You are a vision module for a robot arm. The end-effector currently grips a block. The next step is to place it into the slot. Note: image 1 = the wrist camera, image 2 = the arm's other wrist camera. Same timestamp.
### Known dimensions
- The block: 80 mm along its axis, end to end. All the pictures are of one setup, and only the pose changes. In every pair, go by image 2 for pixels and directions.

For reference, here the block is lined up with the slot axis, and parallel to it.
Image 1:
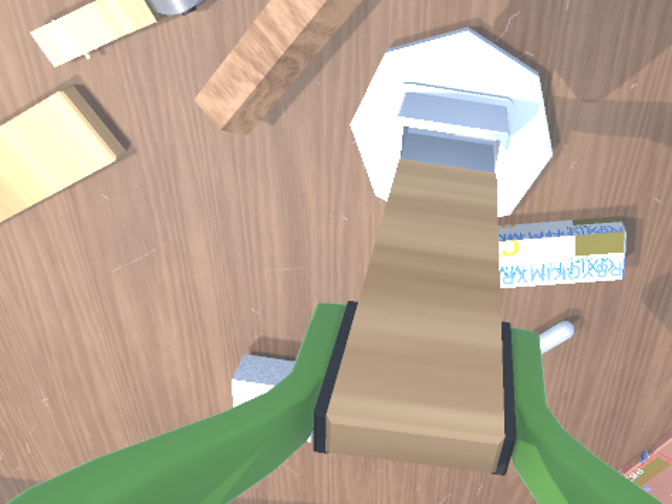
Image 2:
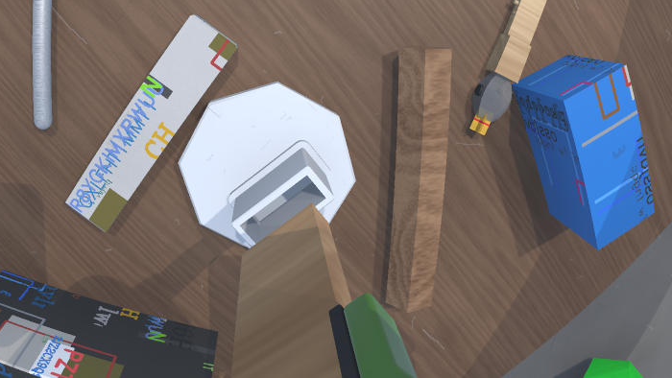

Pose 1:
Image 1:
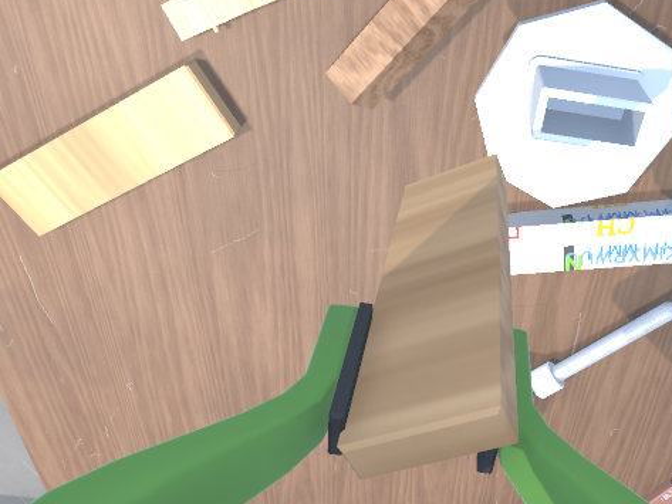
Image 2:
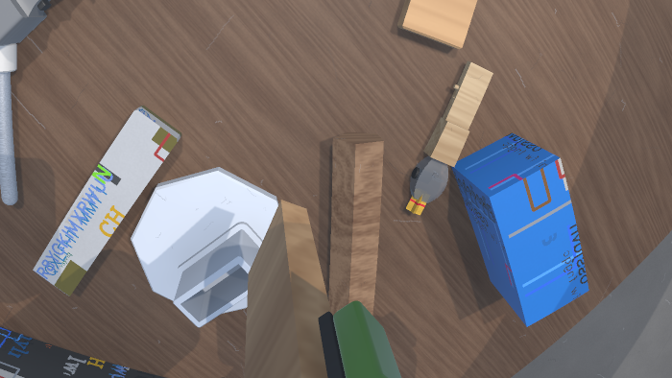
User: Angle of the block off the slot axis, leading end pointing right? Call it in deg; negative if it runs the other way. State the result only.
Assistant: -1
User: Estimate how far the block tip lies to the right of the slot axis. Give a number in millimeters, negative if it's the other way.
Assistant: 14.9
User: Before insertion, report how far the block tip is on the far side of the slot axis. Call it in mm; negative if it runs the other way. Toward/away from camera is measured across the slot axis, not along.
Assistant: -29.8

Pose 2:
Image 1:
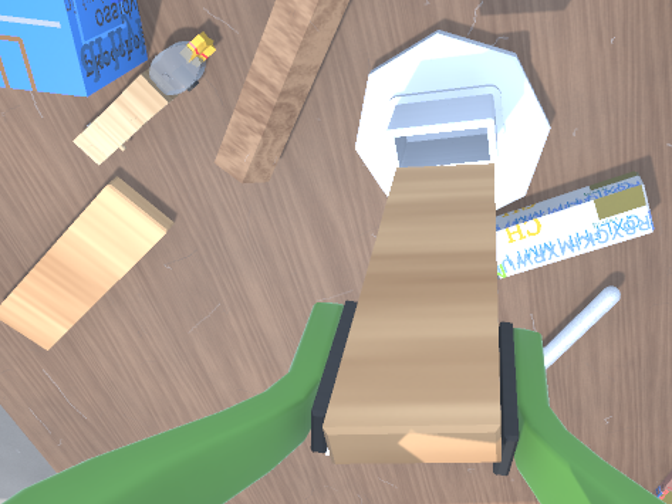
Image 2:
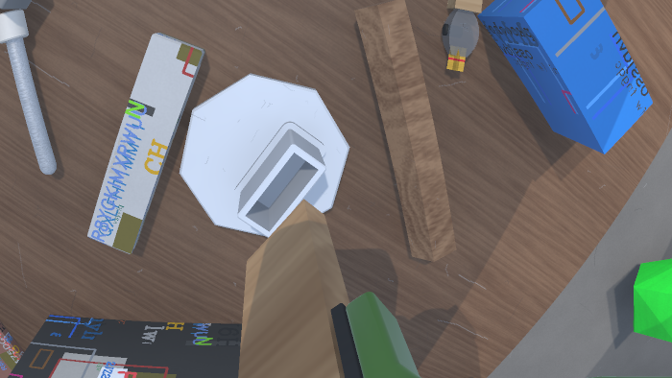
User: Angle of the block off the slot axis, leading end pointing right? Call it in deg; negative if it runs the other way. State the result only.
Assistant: 0
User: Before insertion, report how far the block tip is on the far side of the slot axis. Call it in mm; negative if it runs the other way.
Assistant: 3.2

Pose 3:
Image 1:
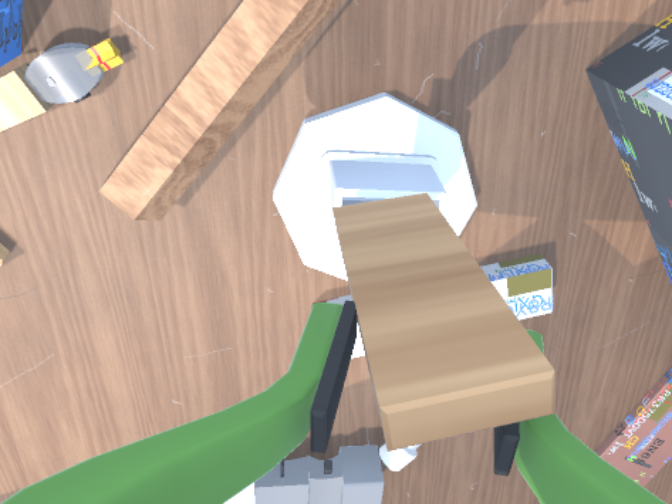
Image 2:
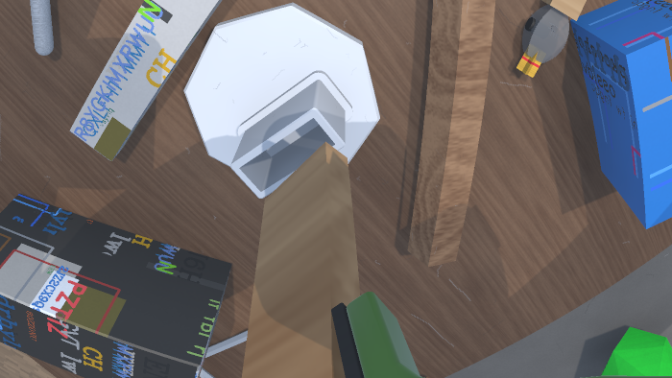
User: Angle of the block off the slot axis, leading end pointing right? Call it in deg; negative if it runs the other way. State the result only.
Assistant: -5
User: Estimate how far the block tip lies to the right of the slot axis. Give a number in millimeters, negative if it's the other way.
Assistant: 5.4
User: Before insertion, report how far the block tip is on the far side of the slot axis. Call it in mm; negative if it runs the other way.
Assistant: 0.1
